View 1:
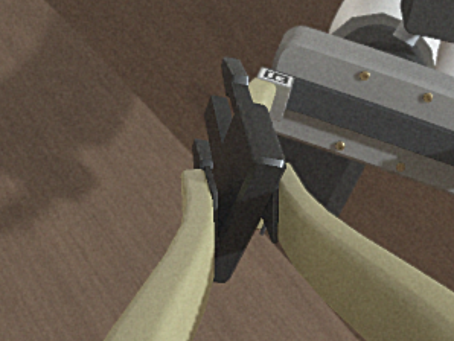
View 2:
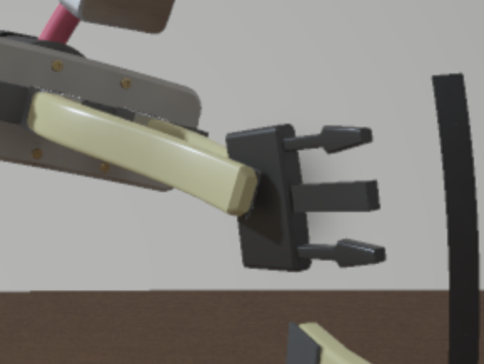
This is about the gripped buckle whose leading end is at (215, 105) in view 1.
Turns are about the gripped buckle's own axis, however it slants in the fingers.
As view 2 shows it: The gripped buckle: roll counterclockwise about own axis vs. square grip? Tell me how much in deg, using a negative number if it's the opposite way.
+18
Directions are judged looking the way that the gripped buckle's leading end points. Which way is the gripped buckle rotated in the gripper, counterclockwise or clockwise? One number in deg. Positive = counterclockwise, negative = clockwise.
-18
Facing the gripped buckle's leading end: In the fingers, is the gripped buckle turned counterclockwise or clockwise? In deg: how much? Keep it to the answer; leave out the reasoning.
18 degrees counterclockwise
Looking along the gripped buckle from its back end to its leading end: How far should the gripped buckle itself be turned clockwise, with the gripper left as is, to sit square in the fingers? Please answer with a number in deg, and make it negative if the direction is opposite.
-18
